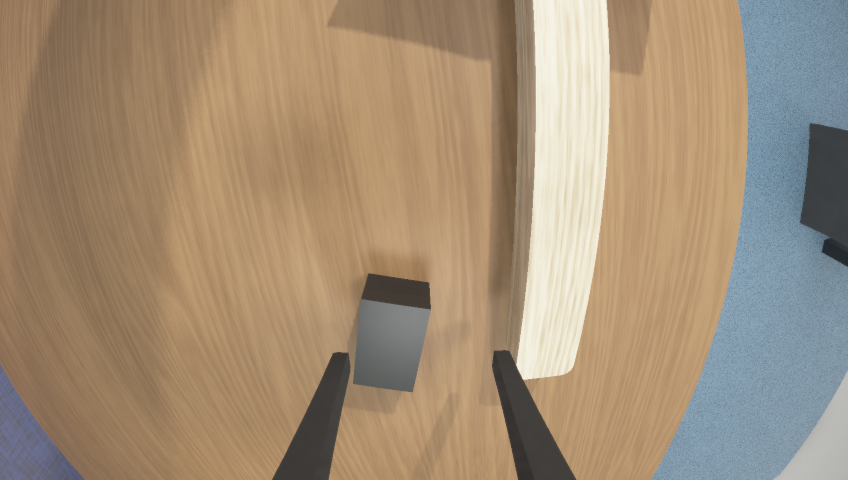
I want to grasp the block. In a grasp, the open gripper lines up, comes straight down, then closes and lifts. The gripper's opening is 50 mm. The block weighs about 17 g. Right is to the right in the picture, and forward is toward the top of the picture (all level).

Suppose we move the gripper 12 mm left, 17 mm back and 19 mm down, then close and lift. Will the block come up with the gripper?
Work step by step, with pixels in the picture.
Open fingertips: (332, 360) and (451, 361)
Their height above the table: 7 mm
Way in: clear.
The fingers overlap it by 13 mm from their tips.
Width at the pads: 24 mm
Once gripped, the pads press on it head-on.
Weight: about 17 g
Center of mass: (390, 334), 17 mm horizontally from the middle of where it's gripped
The pads can hold that.
Answer: Yes

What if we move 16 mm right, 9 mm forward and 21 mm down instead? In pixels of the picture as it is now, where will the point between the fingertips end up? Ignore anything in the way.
(463, 306)

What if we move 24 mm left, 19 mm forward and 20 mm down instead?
(354, 285)

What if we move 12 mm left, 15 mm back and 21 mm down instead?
(393, 356)
